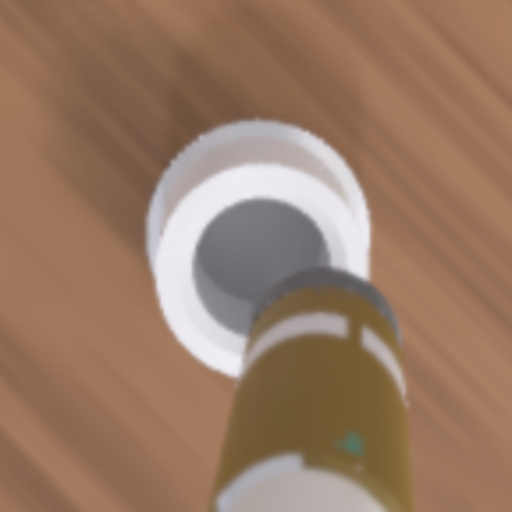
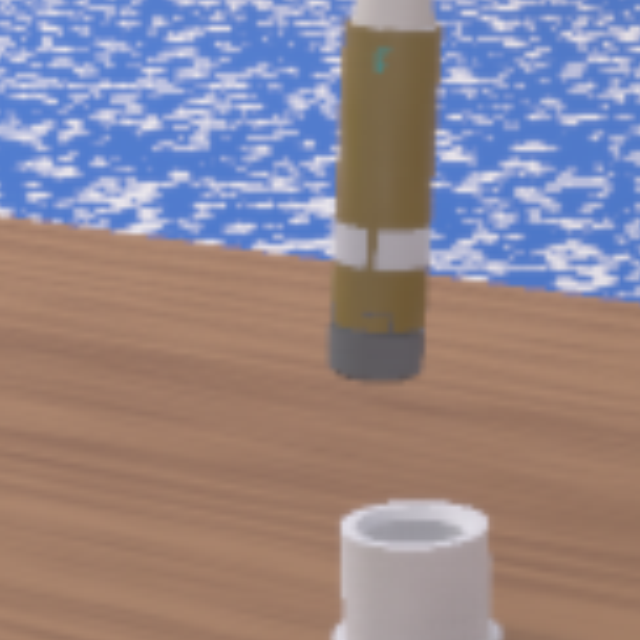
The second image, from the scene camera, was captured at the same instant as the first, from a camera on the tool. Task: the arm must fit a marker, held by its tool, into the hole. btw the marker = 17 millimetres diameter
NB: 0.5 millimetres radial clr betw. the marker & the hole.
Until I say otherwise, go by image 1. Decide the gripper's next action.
Tilt the marker's tail end 5° to the right, pivoting on its leading end. Move the marker 6 mm to the left and 1 mm toward the top of the picture. Then guide it straight in.
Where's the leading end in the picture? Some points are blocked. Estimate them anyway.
(325, 342)
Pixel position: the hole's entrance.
(262, 271)
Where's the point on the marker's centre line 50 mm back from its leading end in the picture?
(312, 508)
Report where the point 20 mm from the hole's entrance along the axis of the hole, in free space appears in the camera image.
(266, 313)
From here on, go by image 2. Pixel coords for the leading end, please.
(374, 371)
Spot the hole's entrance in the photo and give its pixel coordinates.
(414, 524)
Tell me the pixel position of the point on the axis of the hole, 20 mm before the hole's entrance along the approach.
(411, 419)
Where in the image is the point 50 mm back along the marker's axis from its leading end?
(389, 93)
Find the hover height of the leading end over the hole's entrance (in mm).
29 mm
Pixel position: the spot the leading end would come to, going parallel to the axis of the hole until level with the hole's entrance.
(379, 526)
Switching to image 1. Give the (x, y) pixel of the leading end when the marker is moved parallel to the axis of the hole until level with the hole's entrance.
(311, 277)
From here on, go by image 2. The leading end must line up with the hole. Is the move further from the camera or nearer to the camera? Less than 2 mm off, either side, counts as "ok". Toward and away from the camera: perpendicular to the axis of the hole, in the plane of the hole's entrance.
ok
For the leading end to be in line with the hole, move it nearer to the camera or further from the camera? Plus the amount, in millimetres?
Further, 1 mm
